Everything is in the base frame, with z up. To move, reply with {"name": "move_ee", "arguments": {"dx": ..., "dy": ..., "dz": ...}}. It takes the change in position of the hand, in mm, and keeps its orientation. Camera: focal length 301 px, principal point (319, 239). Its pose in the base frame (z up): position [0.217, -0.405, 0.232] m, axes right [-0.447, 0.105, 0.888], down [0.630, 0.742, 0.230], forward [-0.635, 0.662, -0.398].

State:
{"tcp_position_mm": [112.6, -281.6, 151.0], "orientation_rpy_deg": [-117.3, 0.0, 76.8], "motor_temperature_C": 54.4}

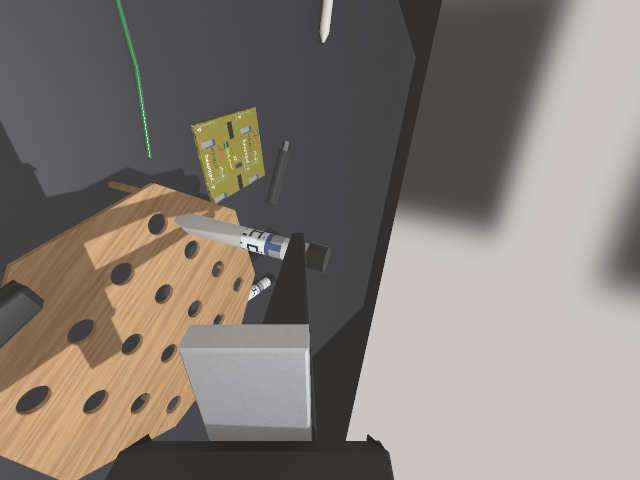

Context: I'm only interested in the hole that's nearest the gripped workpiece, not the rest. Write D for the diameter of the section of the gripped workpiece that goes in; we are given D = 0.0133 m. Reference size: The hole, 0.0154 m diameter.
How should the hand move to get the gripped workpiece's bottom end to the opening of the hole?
{"name": "move_ee", "arguments": {"dx": 1.0, "dy": 9.3, "dz": -21.5}}
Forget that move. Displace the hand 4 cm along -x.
{"name": "move_ee", "arguments": {"dx": -40.0, "dy": 0.0, "dz": 0.0}}
